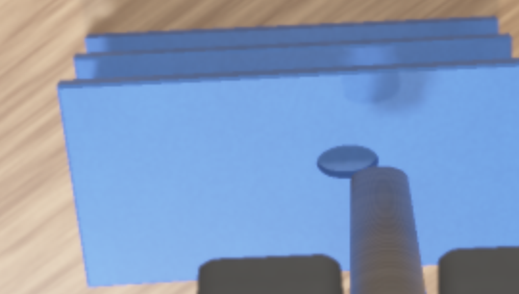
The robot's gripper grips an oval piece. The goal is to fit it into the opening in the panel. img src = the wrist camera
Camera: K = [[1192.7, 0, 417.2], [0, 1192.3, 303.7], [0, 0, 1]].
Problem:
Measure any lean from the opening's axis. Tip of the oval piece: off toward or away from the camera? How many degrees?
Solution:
Away, 4°
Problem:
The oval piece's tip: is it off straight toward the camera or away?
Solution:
Away, by 4°.
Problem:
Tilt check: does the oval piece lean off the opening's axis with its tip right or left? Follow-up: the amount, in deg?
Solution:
right, 3°
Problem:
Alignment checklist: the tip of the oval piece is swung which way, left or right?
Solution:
right
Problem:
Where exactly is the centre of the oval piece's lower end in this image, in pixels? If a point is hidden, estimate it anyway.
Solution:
(379, 180)
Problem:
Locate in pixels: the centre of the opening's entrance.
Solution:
(347, 161)
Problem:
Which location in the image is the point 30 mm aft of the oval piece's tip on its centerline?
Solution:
(385, 262)
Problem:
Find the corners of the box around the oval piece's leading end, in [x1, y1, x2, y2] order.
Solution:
[350, 165, 408, 194]
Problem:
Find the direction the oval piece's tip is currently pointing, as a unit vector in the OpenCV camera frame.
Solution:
[-0.05, -0.37, 0.93]
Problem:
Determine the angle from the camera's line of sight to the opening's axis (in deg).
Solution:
19°
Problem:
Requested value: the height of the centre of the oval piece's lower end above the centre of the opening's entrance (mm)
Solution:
9 mm
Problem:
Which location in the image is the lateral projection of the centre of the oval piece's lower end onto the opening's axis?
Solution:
(352, 185)
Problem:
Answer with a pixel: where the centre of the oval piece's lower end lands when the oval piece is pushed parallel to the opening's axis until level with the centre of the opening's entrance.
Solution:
(373, 157)
